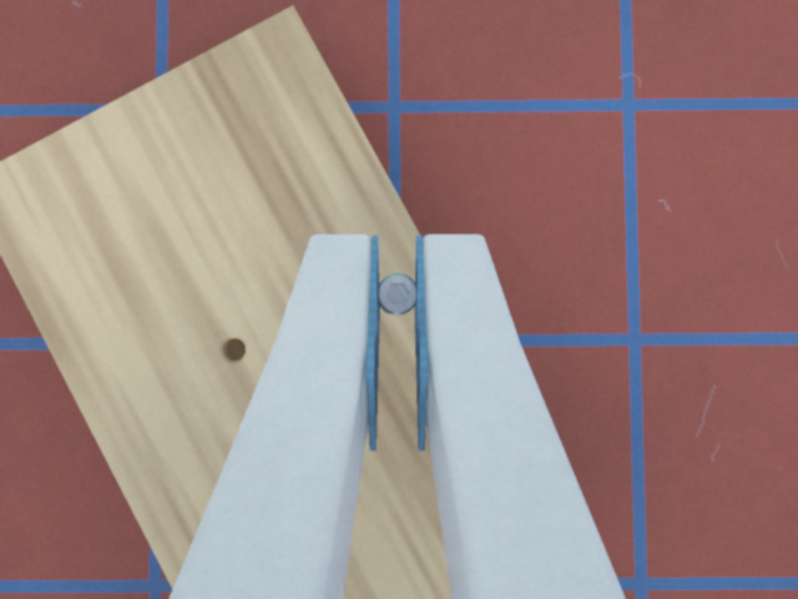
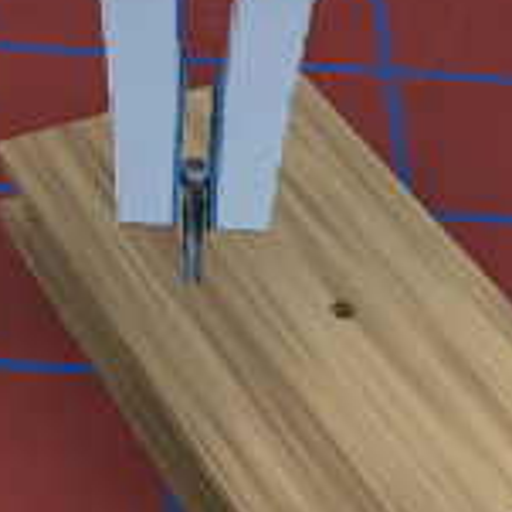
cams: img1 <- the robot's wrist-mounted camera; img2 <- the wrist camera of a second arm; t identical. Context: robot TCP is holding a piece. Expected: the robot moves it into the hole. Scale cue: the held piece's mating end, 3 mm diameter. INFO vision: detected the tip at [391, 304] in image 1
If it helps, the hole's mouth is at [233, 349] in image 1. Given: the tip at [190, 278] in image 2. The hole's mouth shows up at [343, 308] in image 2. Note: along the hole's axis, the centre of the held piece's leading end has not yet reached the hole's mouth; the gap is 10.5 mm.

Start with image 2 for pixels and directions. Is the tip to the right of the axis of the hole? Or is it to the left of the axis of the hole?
Left
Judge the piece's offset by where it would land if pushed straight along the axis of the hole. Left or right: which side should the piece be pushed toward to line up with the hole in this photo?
right
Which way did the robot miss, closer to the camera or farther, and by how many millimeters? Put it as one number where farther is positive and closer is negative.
-10 mm
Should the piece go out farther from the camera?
Yes
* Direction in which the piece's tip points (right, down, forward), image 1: [-0.04, 0.06, 1.00]
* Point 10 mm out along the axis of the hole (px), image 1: [216, 350]
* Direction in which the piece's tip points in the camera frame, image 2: [-0.01, 0.70, 0.71]
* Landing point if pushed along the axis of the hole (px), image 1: [392, 307]
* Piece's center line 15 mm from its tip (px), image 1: [395, 297]
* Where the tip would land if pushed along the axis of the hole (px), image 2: [184, 328]
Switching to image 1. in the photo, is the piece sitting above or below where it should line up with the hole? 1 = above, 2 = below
1
